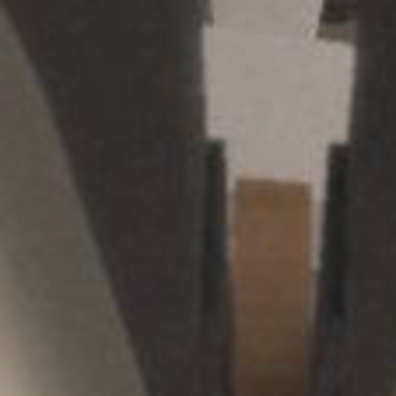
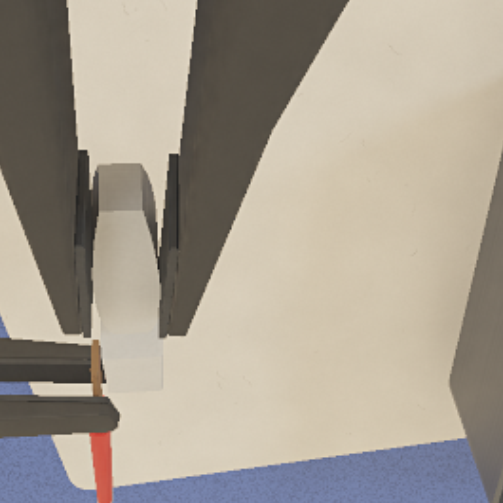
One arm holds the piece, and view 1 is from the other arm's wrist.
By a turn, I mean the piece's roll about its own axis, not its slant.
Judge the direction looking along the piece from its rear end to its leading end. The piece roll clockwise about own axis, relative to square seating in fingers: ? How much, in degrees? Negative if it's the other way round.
-2.9
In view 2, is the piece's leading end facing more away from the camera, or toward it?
Away
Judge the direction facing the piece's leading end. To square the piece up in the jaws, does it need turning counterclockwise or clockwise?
Counterclockwise
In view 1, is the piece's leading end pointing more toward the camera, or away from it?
Toward
